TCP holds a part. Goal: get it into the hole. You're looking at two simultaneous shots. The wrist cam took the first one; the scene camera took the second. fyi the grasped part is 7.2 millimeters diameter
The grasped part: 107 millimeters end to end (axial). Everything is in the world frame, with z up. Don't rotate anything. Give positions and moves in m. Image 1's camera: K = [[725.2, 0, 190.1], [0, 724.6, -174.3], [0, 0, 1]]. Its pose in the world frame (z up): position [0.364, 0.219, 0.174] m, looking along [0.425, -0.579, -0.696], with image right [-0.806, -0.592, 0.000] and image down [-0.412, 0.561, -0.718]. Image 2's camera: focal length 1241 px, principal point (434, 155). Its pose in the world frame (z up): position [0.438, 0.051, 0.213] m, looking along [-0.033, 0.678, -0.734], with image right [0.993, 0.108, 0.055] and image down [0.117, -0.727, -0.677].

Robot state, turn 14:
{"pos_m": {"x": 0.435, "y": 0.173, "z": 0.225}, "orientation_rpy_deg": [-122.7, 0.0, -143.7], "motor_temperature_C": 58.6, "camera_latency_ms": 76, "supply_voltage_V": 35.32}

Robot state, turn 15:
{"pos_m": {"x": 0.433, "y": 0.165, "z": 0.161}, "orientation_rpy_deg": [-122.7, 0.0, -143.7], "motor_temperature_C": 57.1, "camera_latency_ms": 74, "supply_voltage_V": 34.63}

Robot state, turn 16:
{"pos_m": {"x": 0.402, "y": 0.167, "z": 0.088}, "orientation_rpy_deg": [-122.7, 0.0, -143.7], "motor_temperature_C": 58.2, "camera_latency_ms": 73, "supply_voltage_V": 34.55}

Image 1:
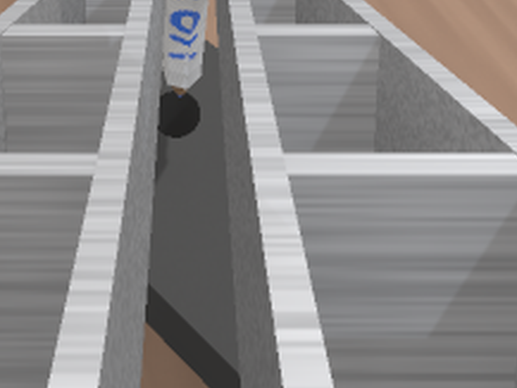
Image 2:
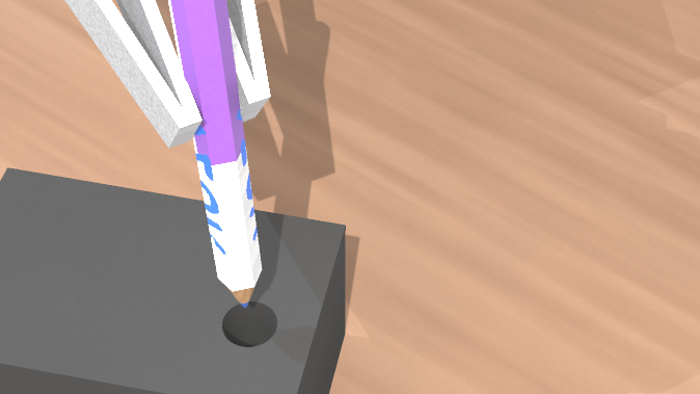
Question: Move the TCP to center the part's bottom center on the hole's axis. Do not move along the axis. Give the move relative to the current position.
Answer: {"x": 0.000, "y": 0.001, "z": 0.000}
